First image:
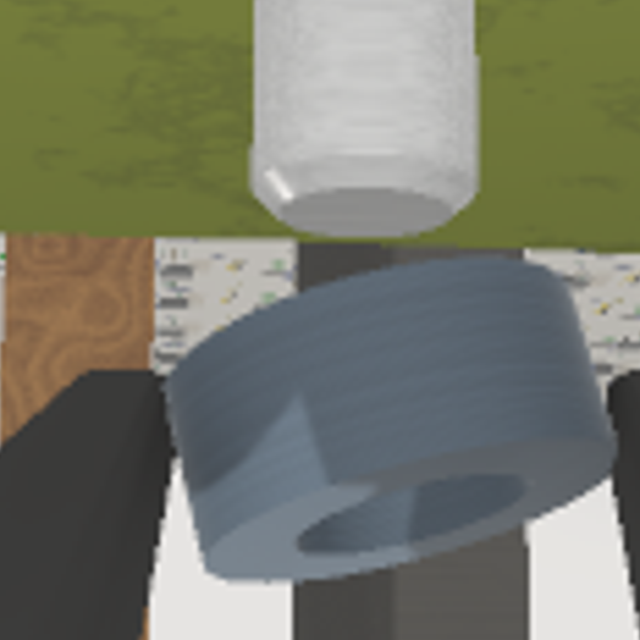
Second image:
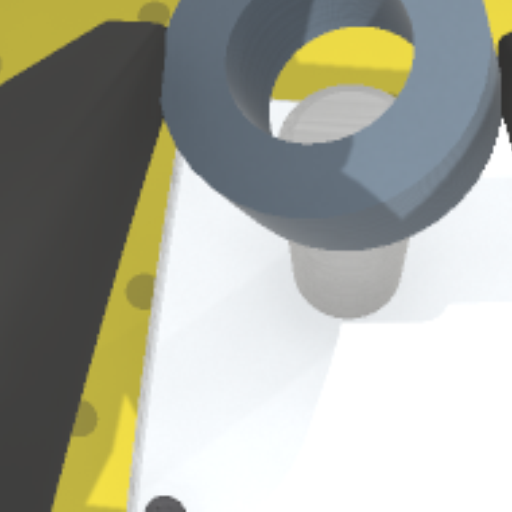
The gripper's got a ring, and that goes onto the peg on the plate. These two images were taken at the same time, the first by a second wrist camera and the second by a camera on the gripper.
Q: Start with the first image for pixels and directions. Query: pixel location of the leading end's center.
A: [367, 345]
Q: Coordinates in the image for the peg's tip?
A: [365, 213]
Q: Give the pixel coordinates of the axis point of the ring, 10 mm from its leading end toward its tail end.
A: [400, 467]
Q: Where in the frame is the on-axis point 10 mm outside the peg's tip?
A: [365, 338]
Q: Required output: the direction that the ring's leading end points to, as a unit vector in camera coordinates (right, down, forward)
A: [-0.25, -0.93, 0.25]
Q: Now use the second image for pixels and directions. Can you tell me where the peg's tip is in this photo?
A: [351, 143]
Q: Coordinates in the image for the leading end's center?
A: [351, 103]
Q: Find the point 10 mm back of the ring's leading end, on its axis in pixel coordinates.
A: [327, 67]
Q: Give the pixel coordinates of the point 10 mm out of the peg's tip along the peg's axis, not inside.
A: [353, 104]
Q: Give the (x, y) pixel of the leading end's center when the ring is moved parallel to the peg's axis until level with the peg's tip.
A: [350, 144]
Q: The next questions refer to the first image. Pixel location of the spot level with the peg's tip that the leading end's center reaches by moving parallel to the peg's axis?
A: [367, 213]
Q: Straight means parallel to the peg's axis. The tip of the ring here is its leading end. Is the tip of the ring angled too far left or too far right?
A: Too far left
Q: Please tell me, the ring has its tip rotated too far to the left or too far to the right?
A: Too far to the left.
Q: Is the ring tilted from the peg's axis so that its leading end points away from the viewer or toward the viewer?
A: Away
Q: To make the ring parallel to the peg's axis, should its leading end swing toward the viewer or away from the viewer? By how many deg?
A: Toward, 6 degrees
